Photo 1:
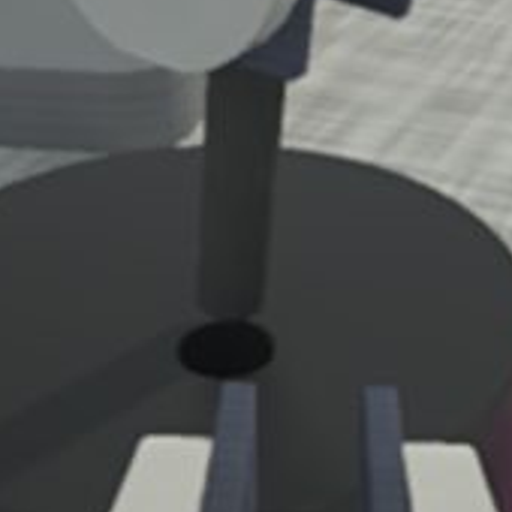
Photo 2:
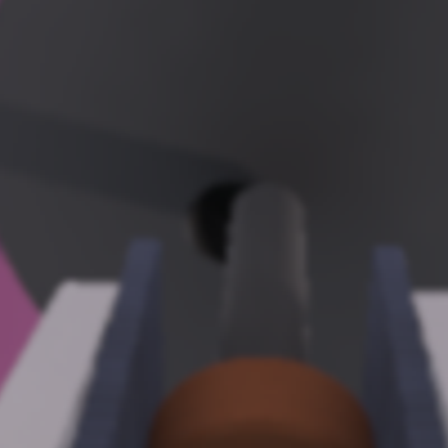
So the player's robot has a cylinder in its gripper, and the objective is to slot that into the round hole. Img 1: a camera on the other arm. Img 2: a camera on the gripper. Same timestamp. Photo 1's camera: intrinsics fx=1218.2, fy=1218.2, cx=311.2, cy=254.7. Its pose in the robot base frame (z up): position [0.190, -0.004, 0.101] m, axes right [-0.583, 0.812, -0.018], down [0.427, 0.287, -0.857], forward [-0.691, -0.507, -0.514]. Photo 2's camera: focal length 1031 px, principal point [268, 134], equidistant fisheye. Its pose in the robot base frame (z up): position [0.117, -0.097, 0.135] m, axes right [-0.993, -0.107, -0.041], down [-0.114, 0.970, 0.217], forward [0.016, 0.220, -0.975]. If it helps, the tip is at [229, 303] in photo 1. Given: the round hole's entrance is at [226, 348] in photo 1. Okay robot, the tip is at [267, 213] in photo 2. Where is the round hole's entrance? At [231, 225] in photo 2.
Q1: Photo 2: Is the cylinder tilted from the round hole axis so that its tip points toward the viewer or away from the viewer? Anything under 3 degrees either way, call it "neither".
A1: Toward
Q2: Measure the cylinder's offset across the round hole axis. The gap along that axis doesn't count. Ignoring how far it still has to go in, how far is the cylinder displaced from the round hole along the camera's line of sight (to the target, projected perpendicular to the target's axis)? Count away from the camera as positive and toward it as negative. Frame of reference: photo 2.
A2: -2.6 mm
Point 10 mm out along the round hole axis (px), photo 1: [220, 255]
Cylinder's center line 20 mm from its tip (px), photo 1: [244, 112]
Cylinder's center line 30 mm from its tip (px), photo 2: [263, 378]
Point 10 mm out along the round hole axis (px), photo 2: [223, 258]
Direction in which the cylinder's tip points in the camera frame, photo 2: [0.01, -0.33, 0.94]
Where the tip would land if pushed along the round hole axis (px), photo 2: [268, 207]
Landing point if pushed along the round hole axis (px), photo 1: [230, 322]
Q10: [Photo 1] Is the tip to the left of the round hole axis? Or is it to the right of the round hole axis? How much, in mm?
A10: Right, 0.6 mm
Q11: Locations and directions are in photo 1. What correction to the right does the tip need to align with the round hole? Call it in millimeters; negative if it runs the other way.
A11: -0.6
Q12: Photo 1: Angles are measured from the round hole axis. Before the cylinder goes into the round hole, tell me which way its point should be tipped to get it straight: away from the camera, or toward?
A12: Toward
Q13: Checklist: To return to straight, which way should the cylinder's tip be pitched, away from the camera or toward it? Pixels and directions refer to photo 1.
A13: The tip should be pitched 2.4° toward the camera.
